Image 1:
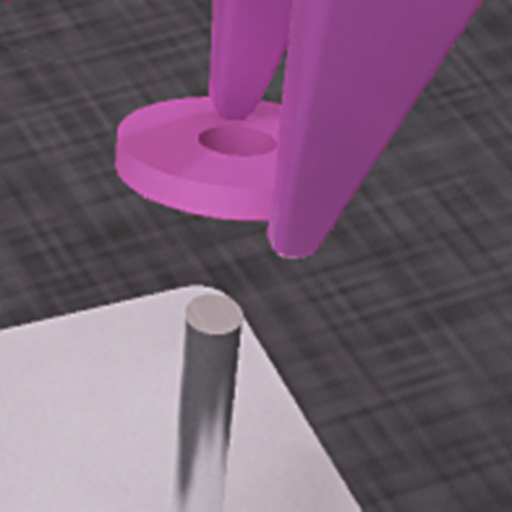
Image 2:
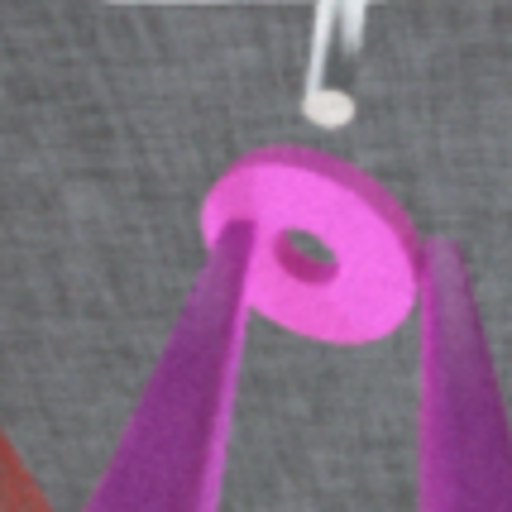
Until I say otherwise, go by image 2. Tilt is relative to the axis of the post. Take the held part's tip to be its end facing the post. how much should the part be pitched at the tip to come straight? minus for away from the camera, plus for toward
+5°
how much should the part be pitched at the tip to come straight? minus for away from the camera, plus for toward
+5°
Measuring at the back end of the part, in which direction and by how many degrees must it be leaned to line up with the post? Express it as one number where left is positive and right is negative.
-18°
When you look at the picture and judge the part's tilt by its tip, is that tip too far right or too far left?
The tip is too far right.
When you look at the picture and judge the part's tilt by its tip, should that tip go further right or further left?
The tip should go further left.
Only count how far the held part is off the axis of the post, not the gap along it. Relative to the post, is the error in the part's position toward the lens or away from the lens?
Toward the lens
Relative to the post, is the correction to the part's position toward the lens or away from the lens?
Away from the lens
